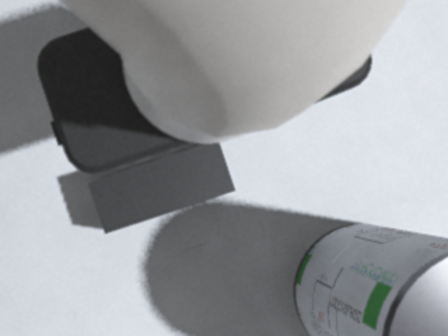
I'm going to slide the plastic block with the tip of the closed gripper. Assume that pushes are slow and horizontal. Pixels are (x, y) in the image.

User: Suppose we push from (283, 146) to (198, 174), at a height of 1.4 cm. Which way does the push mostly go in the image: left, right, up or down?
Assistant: left

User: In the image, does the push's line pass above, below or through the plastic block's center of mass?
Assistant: Through it

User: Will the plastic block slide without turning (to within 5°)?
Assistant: Yes.
